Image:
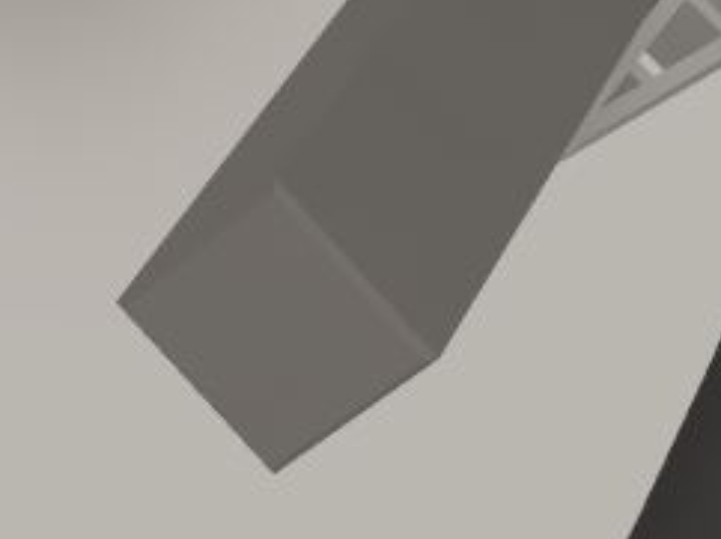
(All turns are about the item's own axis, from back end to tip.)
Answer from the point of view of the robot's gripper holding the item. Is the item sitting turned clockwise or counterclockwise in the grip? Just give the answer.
counterclockwise

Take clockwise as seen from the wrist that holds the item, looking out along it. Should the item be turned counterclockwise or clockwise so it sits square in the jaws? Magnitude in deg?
5 deg clockwise

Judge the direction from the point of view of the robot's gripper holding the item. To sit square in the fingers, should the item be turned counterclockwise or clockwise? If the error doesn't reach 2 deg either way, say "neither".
clockwise

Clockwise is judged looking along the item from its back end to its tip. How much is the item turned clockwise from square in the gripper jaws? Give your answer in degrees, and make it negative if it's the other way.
-5
